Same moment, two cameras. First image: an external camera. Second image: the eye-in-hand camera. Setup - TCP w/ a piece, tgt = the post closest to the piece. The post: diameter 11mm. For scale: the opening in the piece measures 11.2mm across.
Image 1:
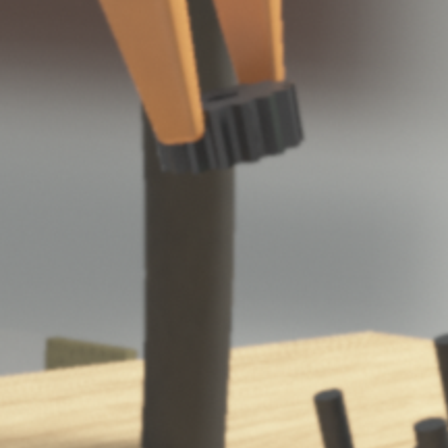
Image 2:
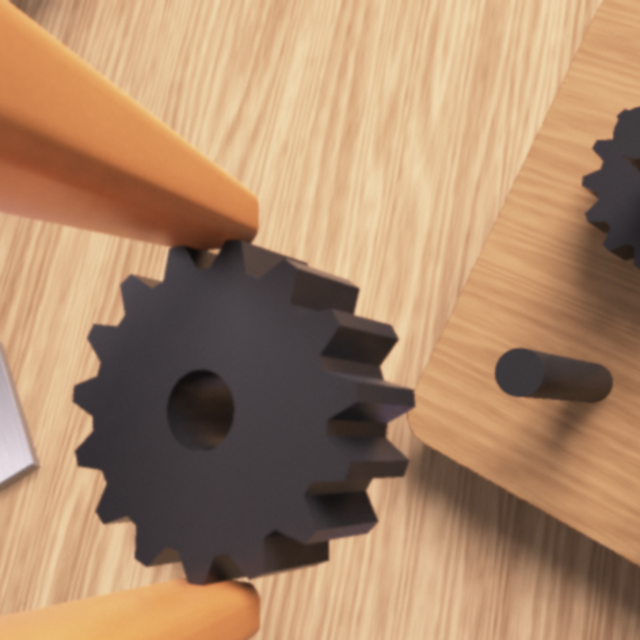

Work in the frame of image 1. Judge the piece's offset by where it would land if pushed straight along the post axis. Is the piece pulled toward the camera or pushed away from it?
pulled
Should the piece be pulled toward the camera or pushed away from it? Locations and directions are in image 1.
pushed
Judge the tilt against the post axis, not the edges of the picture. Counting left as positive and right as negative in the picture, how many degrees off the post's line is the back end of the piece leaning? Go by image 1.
-2°
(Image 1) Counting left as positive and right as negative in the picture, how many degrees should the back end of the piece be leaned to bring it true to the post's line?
2°
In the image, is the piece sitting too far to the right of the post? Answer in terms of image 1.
No
